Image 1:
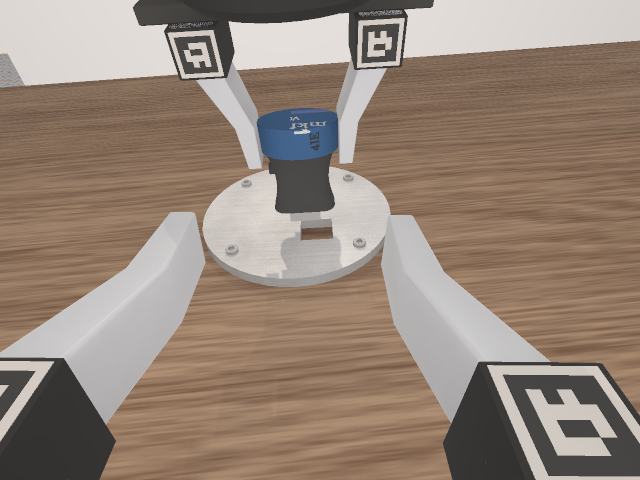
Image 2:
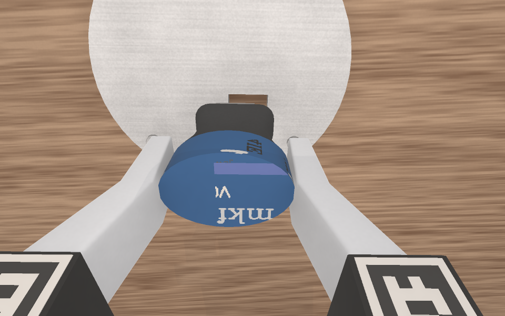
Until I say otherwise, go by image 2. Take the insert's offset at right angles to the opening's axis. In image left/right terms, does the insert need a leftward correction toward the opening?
No
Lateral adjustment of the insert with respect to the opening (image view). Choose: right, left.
Right
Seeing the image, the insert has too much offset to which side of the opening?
The left
